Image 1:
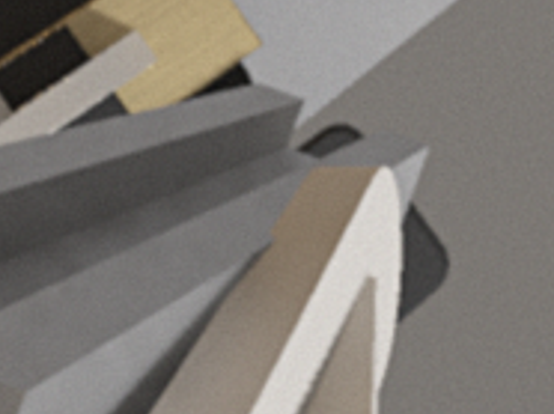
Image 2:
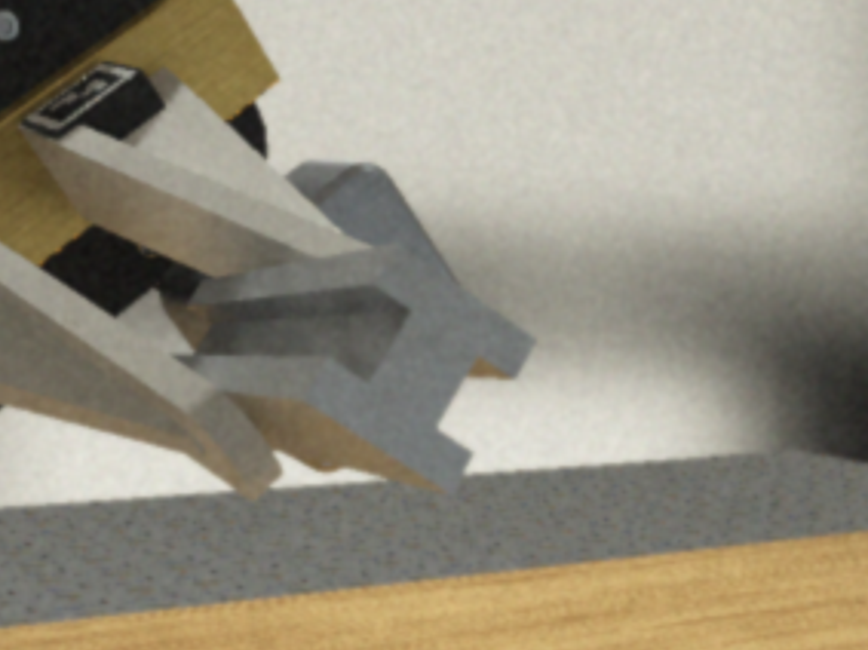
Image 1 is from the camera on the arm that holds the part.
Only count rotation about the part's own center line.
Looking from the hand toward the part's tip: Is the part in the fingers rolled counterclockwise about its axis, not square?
no
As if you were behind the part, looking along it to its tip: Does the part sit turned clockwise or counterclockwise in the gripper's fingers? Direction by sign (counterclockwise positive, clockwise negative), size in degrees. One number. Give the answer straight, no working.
-19
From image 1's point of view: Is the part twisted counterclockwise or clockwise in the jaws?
clockwise
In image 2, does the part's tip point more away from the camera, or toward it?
toward
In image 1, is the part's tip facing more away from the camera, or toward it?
away
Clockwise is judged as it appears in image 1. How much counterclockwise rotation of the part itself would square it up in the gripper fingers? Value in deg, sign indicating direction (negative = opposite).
19
